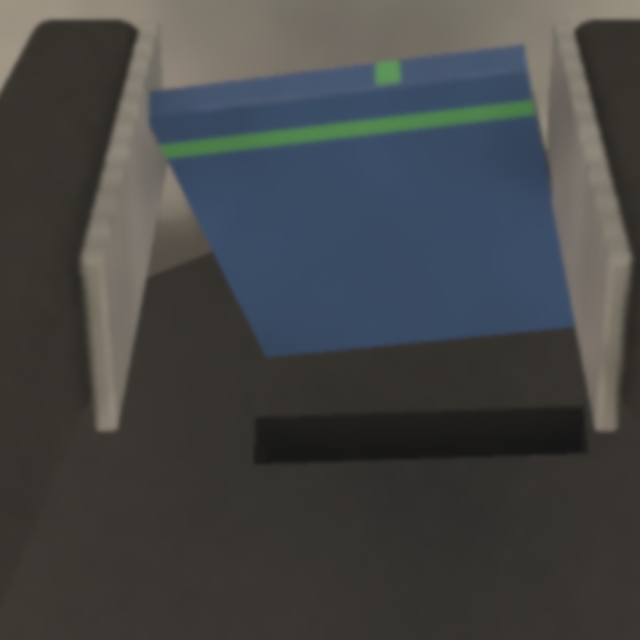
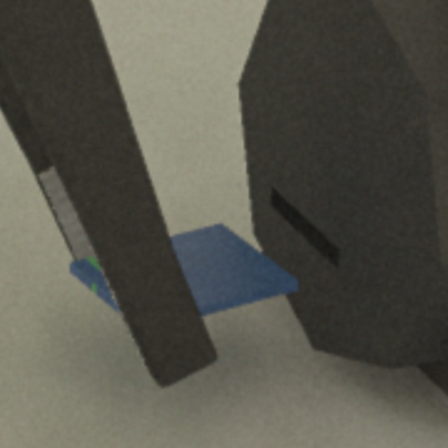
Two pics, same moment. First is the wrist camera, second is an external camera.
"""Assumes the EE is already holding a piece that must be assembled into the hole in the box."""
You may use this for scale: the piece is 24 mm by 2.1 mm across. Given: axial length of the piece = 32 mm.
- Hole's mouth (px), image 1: x=419, y=435
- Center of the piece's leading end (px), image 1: x=420, y=330
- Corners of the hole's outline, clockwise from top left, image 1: x=255, y=416, x=583, y=405, x=588, y=453, x=253, y=464
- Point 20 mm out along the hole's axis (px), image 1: x=405, y=306
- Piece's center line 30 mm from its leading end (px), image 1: x=338, y=98
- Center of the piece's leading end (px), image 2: x=259, y=255
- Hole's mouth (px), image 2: x=303, y=226
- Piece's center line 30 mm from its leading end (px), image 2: x=114, y=294
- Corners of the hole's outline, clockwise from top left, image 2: x=271, y=185, x=339, y=250, x=337, y=269, x=269, y=204
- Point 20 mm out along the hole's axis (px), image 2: x=201, y=245
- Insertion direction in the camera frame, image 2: [0.96, -0.18, 0.23]
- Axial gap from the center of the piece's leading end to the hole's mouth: 8.0 mm
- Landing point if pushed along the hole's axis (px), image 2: x=299, y=248
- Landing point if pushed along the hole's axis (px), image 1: x=425, y=379

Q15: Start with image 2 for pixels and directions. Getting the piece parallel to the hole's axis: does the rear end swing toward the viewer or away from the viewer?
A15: Away

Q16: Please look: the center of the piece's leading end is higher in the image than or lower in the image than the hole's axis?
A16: Lower

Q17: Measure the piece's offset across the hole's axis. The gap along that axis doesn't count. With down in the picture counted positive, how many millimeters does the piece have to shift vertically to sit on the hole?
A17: -3.7 mm

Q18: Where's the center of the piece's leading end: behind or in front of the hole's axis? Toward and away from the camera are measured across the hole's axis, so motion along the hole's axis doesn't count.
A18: Behind

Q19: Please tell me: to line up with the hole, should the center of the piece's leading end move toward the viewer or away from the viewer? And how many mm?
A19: Toward, 3.0 mm

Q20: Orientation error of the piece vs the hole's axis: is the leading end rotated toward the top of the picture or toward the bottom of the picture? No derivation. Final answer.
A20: Up

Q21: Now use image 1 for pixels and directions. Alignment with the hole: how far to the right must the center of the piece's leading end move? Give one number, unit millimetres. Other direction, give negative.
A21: -0.9

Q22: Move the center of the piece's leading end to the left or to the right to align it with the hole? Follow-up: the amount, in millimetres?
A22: Left, 0.9 mm
